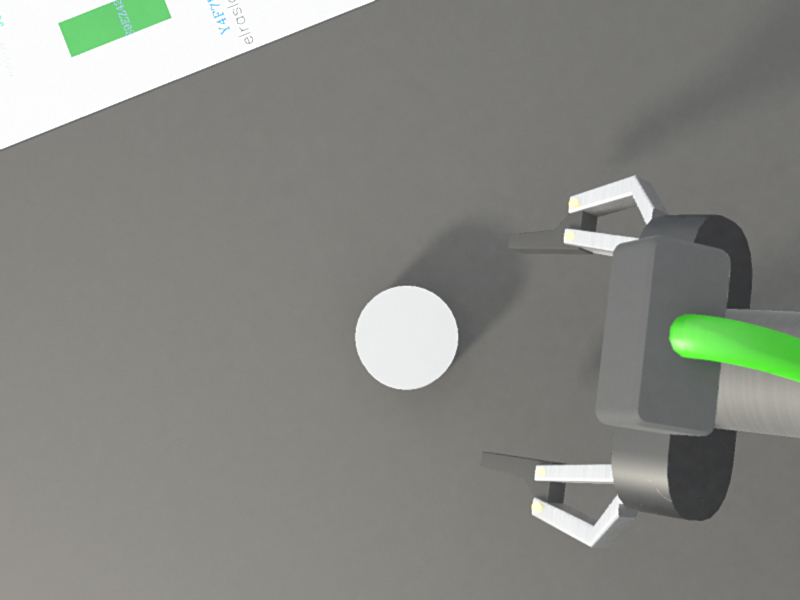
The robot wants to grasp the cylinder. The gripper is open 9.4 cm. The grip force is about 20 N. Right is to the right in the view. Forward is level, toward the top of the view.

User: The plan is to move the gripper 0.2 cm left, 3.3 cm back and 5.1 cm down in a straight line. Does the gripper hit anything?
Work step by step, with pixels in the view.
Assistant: Path of the gripper's tip: (503, 350) to (492, 423)
Height above the table: 3.6 cm to -1.4 cm
After 3.9 cm, a finger hits the table at (517, 292).
Answer: Yes.
